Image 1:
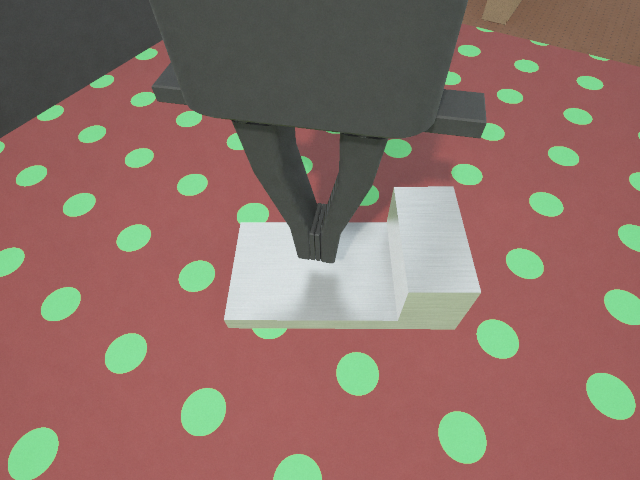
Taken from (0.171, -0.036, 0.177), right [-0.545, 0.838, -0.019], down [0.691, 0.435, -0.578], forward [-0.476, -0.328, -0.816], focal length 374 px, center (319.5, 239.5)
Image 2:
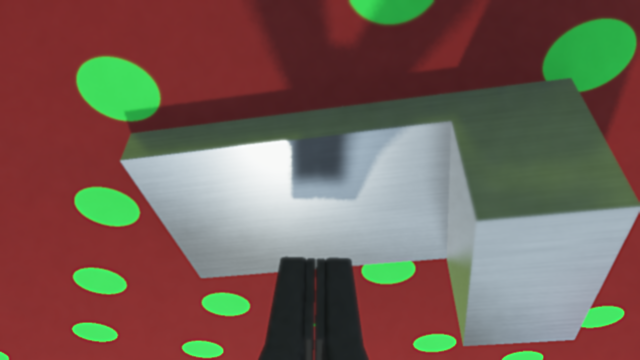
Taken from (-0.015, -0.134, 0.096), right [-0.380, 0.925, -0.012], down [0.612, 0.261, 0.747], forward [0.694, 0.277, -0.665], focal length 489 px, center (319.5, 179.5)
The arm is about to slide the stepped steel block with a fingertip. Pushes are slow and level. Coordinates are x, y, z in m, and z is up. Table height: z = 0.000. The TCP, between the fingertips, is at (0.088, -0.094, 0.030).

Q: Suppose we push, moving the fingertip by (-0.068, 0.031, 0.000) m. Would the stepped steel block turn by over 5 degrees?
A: Yes

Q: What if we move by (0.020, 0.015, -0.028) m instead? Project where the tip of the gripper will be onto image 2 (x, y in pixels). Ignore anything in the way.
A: (335, 240)

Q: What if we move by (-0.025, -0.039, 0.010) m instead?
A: (173, 216)

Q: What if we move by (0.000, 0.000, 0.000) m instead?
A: (315, 276)

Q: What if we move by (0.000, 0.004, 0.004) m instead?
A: (329, 292)

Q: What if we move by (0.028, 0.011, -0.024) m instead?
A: (315, 260)

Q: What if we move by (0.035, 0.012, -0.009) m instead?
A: (310, 309)

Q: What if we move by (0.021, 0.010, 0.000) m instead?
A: (319, 317)
